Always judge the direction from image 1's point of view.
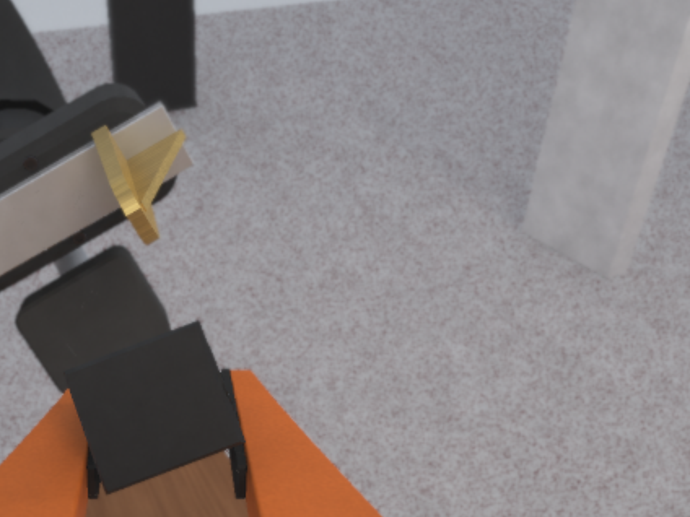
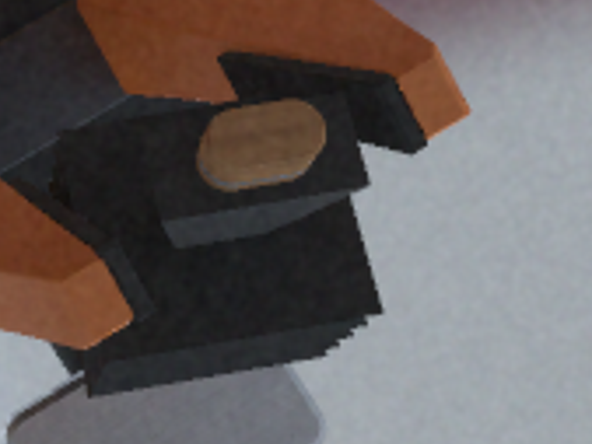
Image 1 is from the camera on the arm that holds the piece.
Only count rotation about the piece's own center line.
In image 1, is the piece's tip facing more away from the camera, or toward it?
away
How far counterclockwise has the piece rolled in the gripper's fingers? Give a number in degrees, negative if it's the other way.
+21
